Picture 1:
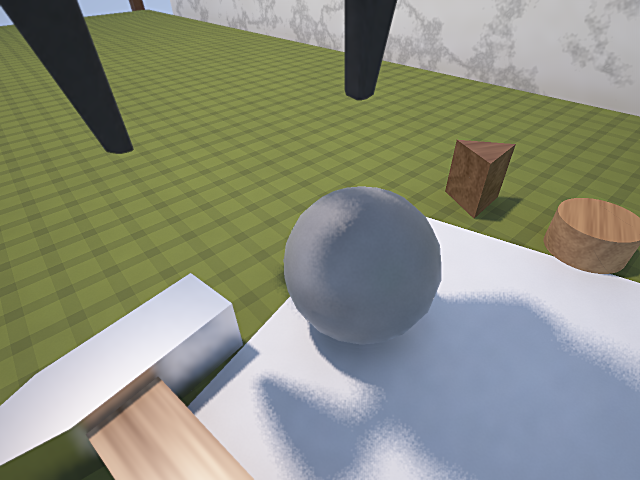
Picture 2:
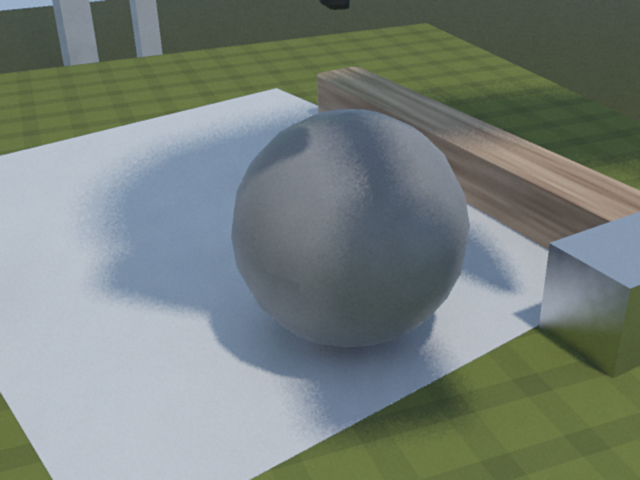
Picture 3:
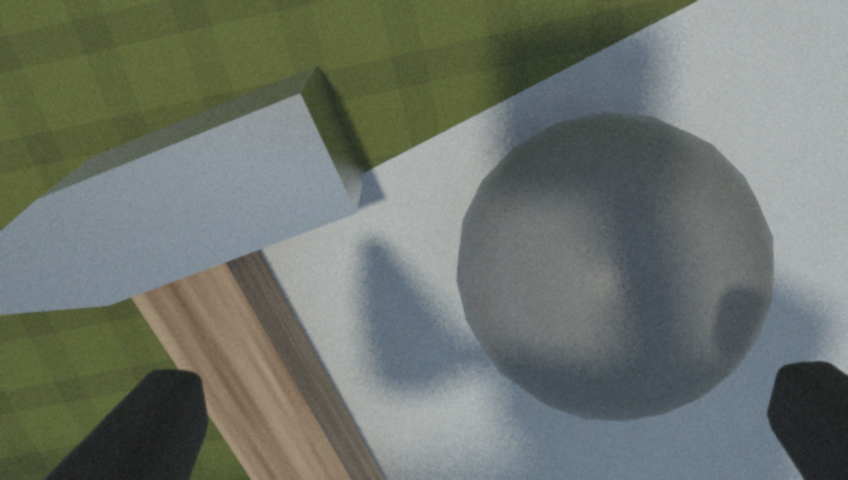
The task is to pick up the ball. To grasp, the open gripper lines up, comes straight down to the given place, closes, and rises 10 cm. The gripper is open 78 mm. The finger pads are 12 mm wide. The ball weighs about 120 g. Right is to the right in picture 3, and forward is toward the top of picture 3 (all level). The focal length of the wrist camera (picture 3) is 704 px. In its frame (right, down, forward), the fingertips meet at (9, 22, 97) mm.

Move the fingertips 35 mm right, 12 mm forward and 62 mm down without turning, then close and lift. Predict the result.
It slips out as the fingers close.

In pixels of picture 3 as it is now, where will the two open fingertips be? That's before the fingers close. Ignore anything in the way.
(441, 164) and (809, 161)
